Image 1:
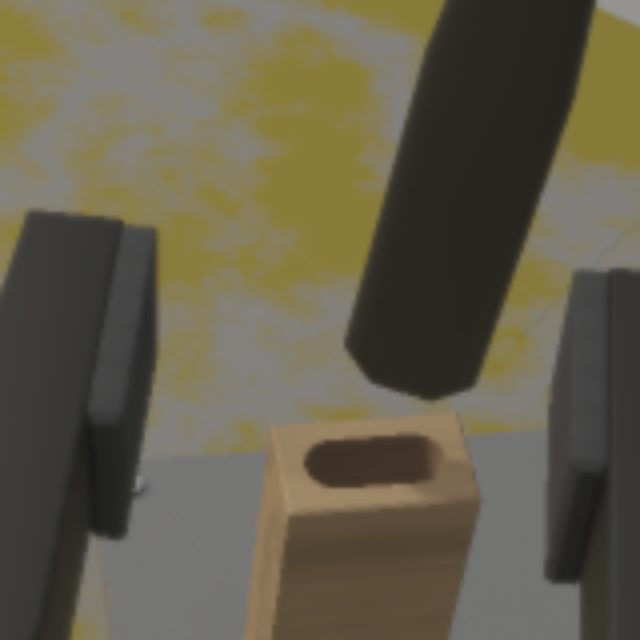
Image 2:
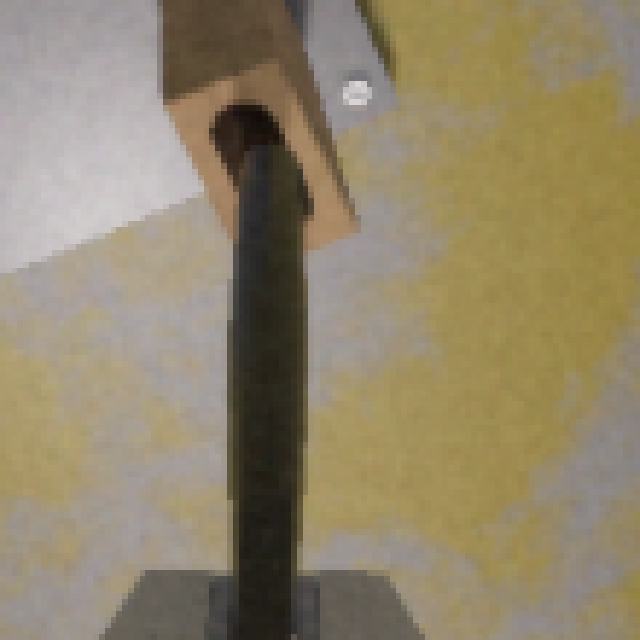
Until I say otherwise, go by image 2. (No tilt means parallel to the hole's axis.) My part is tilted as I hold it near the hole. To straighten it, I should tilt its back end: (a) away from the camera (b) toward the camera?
a
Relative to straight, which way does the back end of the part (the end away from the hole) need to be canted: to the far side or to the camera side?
Far side
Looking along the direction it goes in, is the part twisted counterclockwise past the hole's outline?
No.
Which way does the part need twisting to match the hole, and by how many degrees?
Counterclockwise, 24.7°
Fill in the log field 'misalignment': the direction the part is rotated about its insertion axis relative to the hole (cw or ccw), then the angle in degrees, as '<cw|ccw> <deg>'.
cw 24.7
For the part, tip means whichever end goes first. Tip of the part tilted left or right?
Right
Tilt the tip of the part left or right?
Left
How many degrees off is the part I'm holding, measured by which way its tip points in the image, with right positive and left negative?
3.4°
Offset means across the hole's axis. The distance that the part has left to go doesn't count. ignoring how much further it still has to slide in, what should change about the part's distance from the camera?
make it farther
